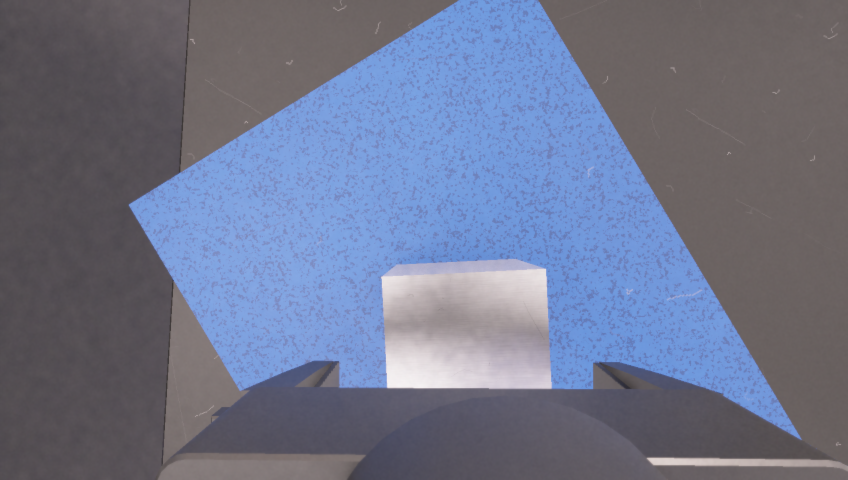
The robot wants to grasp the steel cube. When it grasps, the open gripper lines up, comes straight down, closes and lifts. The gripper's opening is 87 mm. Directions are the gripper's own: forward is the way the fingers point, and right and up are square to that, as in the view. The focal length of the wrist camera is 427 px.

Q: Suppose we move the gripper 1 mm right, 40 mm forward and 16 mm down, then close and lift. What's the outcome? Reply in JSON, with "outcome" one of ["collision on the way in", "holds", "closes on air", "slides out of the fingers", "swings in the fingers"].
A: {"outcome": "swings in the fingers"}
